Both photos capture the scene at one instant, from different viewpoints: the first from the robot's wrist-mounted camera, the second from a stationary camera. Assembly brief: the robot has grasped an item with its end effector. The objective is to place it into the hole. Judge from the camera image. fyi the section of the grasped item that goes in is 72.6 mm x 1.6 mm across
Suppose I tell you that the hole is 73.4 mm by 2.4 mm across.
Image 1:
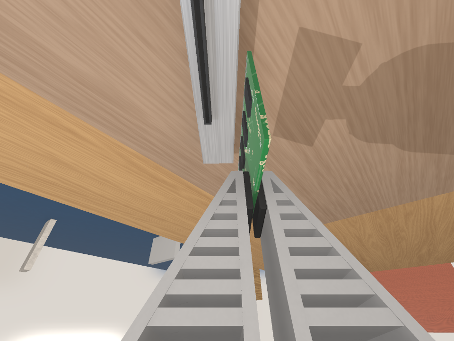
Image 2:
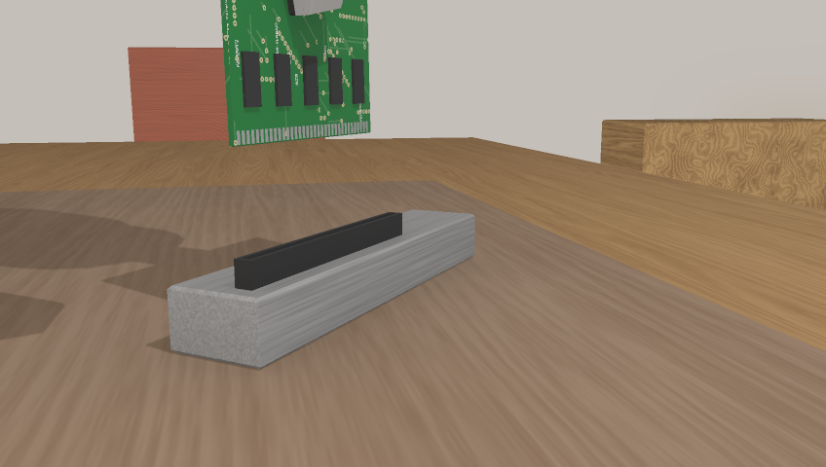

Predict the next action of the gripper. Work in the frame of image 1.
Shift the item 20.4 mm to the left and 20.6 mm toward the viewer. Then slide it straight in.
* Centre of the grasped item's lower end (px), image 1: (242, 127)
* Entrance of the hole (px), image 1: (202, 64)
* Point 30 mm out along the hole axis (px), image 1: (197, 98)
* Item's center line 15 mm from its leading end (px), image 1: (244, 149)
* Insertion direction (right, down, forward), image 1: [-0.01, -0.80, 0.59]
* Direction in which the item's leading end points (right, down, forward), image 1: [-0.02, -0.80, 0.60]
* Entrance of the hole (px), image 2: (331, 232)
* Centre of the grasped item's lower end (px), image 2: (309, 138)
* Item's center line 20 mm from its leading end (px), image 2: (307, 71)
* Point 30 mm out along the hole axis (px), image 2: (329, 120)
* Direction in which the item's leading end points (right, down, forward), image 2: [0.01, 0.98, 0.18]
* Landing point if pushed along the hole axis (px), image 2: (311, 215)
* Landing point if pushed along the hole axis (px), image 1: (240, 101)
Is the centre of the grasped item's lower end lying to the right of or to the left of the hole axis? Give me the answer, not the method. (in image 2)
Left
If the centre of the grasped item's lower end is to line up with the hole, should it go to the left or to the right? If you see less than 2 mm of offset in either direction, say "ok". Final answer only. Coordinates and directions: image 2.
Right
